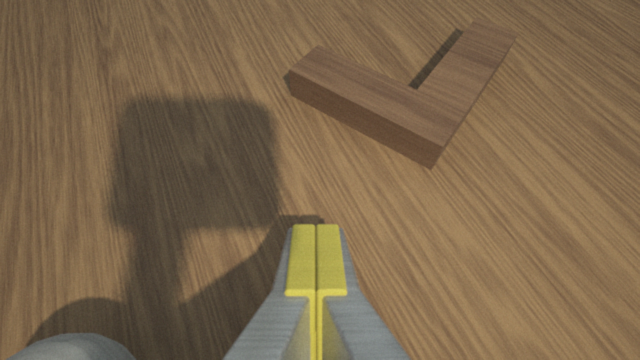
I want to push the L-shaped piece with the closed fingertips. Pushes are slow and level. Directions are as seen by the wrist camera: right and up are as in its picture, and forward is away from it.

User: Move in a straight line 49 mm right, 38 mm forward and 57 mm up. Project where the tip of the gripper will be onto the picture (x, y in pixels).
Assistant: [428, 107]

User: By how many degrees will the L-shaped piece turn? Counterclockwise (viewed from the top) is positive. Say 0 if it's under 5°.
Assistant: 21
